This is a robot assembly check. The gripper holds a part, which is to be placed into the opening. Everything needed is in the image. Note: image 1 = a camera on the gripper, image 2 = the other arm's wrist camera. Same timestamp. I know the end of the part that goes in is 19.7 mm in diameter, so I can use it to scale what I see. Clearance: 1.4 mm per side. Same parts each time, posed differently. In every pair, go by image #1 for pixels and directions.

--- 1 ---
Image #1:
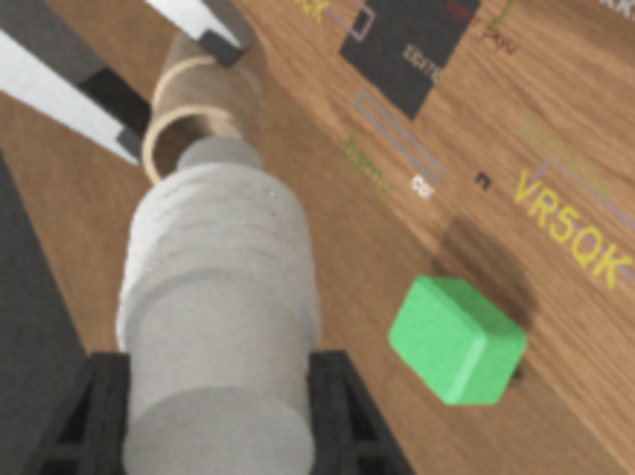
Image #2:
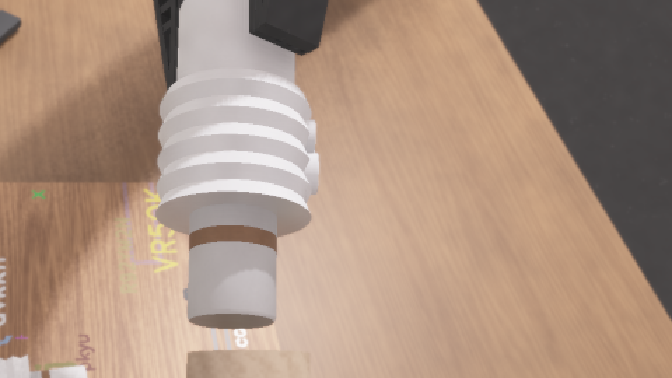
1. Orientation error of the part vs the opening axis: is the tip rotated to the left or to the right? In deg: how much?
Left, 4°

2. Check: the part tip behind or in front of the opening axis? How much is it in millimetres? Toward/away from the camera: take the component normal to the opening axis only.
In front, 1.3 mm

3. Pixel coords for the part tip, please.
(221, 171)

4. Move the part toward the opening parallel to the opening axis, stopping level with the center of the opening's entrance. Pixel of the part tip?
(223, 156)

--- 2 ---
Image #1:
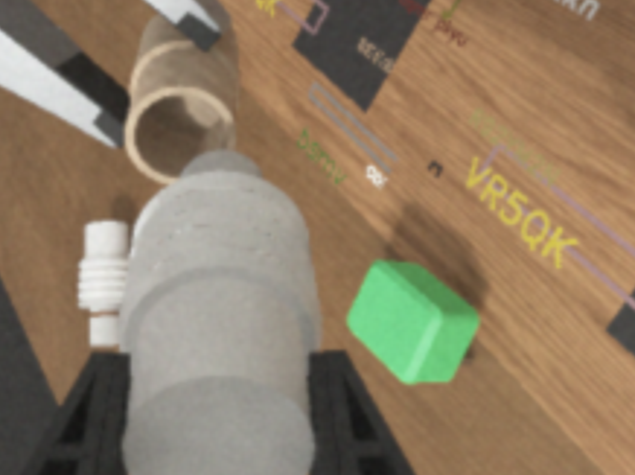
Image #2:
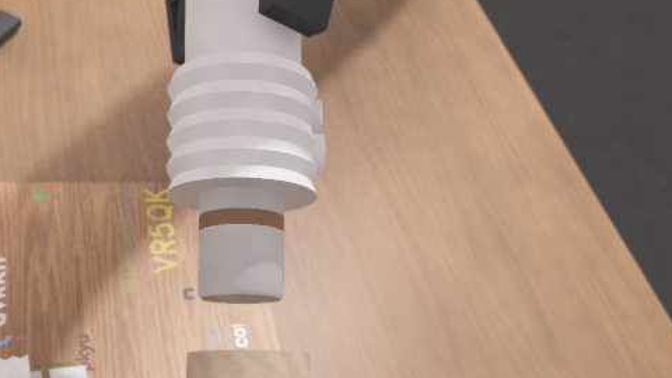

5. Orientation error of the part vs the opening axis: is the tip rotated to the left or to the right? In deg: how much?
0°

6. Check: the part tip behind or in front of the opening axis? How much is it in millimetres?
Behind, 5.3 mm

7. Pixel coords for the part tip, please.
(222, 186)

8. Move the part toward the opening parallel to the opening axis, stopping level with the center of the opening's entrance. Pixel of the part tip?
(222, 159)

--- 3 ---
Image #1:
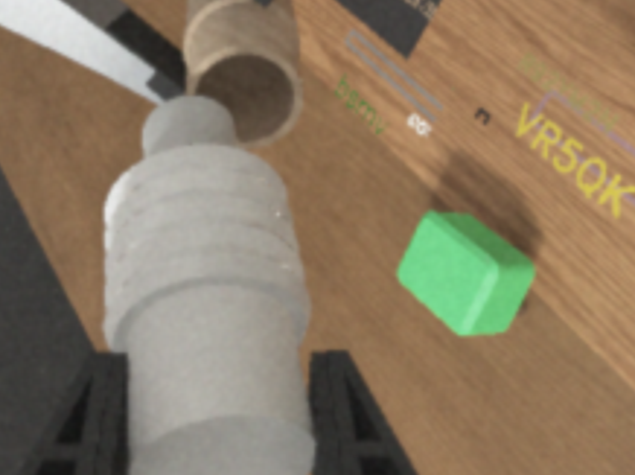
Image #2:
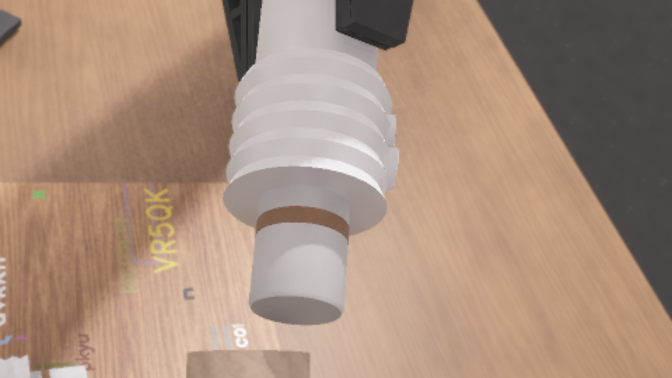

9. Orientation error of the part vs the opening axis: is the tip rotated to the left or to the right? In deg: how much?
Left, 6°

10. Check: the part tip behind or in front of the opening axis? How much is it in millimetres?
Behind, 3.1 mm

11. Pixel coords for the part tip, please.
(188, 129)

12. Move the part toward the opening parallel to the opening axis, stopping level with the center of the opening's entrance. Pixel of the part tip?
(190, 110)
